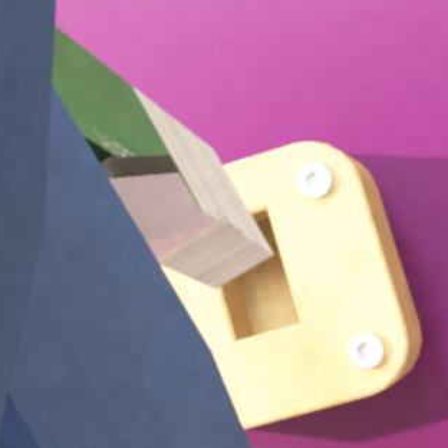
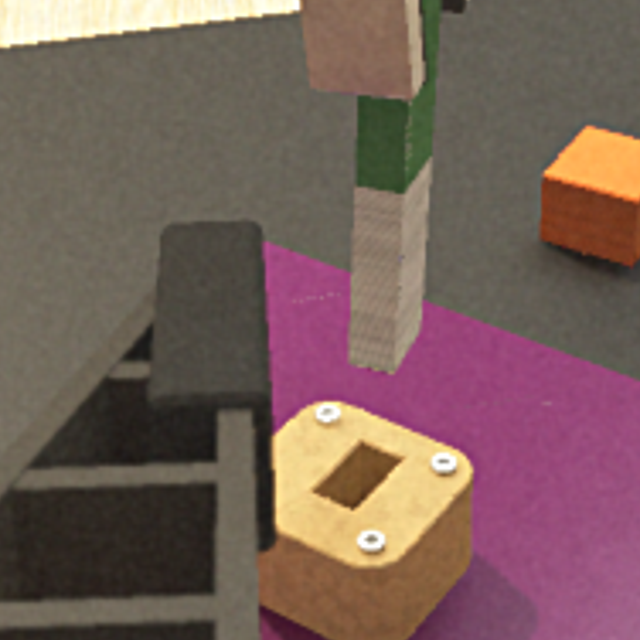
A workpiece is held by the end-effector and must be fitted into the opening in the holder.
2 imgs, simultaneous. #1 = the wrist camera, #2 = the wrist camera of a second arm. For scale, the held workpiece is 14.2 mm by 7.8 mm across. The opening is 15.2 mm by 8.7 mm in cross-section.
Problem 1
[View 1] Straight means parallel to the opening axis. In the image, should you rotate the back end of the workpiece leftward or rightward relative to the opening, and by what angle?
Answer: Rightward, 2°
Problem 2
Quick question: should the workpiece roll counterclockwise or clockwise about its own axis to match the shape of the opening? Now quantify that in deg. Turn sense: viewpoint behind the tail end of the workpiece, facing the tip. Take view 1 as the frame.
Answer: clockwise, 15°
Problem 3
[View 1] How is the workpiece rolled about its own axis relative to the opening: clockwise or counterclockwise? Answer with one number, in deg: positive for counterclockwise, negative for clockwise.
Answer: +15
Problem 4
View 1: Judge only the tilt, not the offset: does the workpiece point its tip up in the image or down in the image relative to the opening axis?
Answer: down
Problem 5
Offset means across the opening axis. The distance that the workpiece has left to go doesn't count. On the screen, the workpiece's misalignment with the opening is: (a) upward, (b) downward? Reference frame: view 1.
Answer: (a) upward
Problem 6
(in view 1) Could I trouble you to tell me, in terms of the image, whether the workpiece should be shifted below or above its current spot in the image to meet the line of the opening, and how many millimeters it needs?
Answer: Below, 6.3 mm
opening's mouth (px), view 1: [251, 274]
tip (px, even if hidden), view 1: [215, 219]
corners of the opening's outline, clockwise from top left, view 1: [203, 227], [266, 209], [300, 323], [235, 341]
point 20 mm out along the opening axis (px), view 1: [220, 274]
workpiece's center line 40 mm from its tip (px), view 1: [108, 153]
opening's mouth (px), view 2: [358, 474]
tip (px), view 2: [384, 348]
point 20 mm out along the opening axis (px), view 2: [354, 385]
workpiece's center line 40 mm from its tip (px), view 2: [396, 127]
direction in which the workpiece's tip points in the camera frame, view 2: [0.00, 0.84, 0.54]
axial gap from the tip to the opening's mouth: 24.6 mm
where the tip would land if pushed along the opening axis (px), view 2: [387, 459]
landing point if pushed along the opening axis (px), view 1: [254, 226]
